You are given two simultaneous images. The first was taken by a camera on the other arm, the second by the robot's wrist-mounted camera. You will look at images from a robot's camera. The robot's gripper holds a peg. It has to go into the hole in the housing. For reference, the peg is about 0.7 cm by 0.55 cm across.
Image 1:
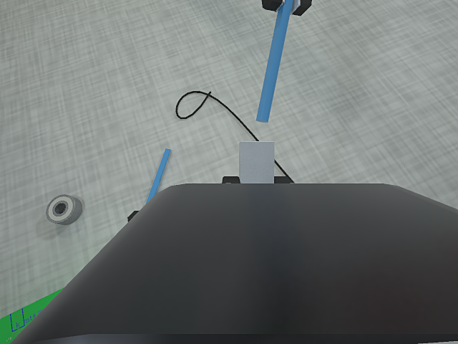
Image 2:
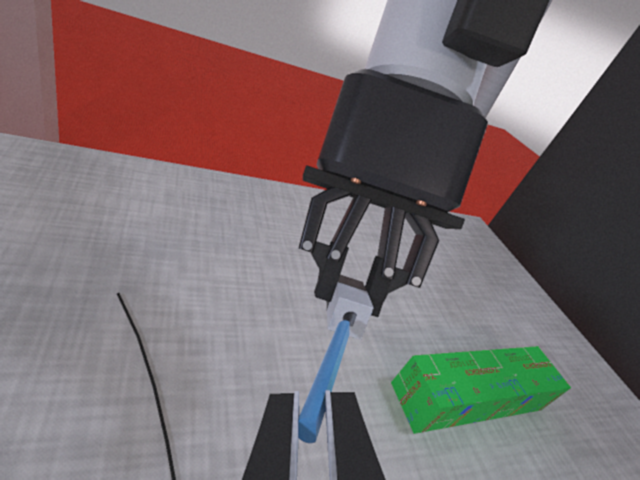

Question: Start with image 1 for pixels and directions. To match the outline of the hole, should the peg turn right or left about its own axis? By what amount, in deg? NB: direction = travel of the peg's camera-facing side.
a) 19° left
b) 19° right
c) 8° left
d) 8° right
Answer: a
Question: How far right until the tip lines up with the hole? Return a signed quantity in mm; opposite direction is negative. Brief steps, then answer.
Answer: Tip at [261, 121], hole at [255, 141]
Gap along the axis ≈ 11.0 mm
Pushed straight in, it lands at [261, 142]
Its miss has a component of 5.7 px right
Scale that way ≈ 1.91 px/mm
Offset = 5.7 / 1.91 = 3.0 mm
Answer: -3.0
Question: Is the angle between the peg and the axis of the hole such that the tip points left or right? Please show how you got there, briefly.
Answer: Tip at [261, 121]
50 mm back along its center line: [281, 25]
If it were straight, that would be at [262, 21]
The difference has a component of 18.7 px right
At about 1.98 px/mm, that's 18.7 / 1.98 = 9.4 mm
Its rear end leans asin(9.4 / 50) = 11° that way, so its tip points left
Answer: left
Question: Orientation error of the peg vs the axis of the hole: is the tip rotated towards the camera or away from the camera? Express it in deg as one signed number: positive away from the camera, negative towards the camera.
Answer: -3
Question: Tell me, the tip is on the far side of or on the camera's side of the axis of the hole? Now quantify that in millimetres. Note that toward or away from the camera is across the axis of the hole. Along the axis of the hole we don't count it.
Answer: far side, 1.3 mm
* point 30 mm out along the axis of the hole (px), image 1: [256, 83]
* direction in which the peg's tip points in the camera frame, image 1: [-0.19, 0.98, 0.05]
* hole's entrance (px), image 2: [350, 319]
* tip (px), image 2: [344, 328]
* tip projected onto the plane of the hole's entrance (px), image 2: [343, 318]
